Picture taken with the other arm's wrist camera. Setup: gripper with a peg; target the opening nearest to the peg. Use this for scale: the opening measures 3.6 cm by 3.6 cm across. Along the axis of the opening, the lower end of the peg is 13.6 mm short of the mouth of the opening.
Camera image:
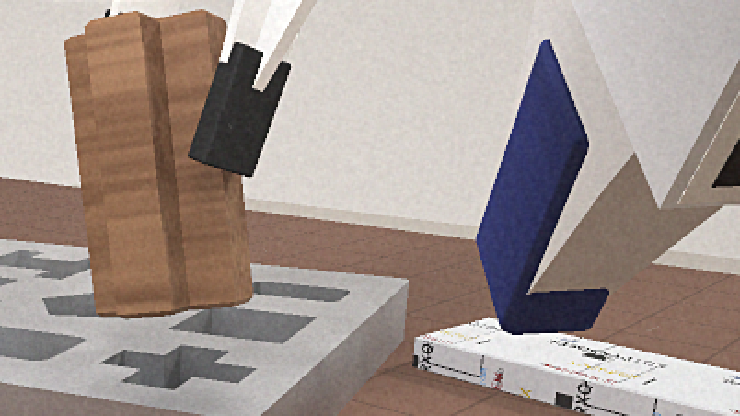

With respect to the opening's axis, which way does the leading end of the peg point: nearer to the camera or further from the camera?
Nearer
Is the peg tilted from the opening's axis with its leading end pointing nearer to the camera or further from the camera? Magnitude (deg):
9.7° nearer
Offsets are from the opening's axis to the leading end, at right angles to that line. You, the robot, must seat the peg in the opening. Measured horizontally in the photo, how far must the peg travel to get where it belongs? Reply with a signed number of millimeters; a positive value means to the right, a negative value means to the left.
+1.0 mm
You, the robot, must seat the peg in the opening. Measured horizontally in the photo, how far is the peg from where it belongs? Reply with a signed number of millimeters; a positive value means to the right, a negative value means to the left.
-1.0 mm
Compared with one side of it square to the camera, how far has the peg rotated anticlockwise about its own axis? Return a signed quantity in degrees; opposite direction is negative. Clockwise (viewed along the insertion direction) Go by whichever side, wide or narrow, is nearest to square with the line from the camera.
-23.0
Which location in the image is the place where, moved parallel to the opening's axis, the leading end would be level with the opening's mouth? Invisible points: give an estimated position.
(173, 364)
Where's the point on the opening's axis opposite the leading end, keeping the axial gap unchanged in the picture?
(179, 311)
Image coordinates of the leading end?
(174, 309)
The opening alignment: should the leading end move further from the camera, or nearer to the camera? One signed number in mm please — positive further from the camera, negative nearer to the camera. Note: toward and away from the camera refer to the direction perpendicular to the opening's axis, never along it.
-1.3
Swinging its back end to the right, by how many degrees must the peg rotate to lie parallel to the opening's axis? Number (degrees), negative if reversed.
7.3
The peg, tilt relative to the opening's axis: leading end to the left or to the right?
Right
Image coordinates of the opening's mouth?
(177, 365)
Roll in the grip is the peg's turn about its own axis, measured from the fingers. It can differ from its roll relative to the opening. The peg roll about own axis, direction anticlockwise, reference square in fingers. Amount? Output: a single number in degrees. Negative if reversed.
29.3
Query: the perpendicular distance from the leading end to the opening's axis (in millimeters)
1.6
